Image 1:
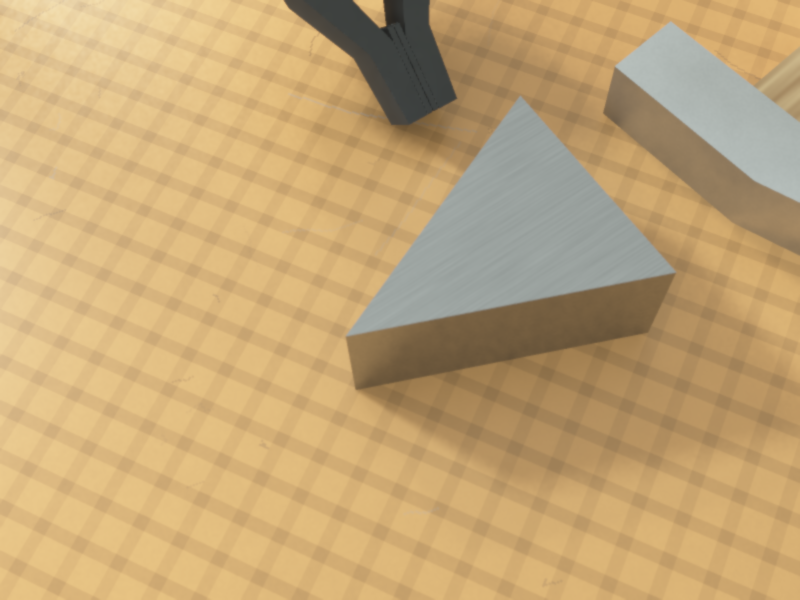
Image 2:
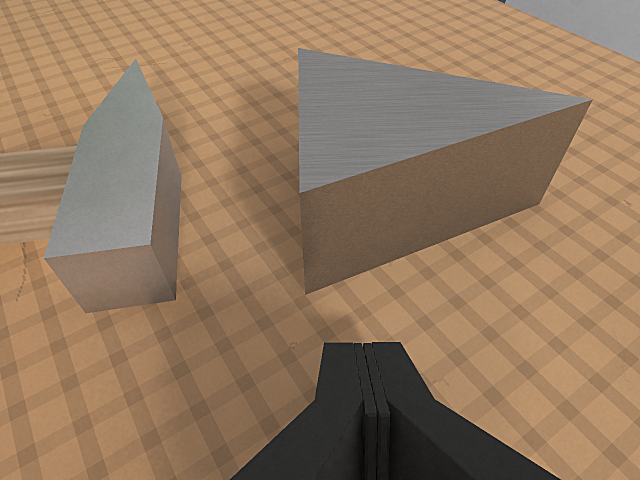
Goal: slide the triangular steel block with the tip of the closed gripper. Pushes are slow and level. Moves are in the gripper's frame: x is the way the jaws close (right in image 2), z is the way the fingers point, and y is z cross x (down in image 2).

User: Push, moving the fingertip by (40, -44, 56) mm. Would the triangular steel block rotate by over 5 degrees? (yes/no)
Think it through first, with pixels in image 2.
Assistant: The push goes from (361, 379) to (459, 187).
In image 2, it goes mostly up.
The center of mass is at (389, 162). Projected to the push's height, it's at (385, 191).
The push's line passes right of the center of mass.
Pushing up, right of the center of mass, turns it counterclockwise.
Answer: yes

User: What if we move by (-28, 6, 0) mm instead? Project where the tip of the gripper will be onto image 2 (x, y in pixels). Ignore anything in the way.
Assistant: (252, 400)
